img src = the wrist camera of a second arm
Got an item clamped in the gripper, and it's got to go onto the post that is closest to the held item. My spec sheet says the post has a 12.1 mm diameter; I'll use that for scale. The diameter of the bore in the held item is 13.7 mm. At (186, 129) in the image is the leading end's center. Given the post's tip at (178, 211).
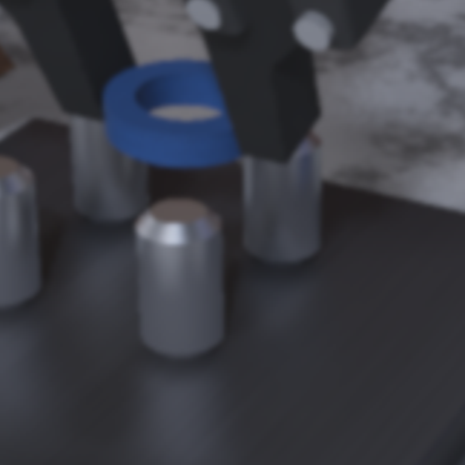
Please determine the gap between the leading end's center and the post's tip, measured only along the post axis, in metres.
0.0139
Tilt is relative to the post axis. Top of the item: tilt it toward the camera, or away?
Away
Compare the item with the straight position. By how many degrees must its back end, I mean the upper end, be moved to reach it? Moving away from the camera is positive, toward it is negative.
+4°
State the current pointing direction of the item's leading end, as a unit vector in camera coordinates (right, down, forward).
[-0.05, 0.82, 0.56]
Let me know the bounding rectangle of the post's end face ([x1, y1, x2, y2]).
[149, 199, 206, 224]
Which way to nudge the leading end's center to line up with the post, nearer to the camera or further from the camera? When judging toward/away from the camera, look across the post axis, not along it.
Further
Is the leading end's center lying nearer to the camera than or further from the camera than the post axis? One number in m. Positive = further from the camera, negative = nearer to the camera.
-0.0030
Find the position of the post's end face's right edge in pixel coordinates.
(206, 210)
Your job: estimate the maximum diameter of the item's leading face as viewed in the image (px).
161
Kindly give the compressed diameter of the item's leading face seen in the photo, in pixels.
77
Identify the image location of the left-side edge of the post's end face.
(149, 212)
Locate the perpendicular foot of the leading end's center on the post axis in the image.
(174, 120)
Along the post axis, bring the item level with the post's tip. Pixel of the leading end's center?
(189, 220)
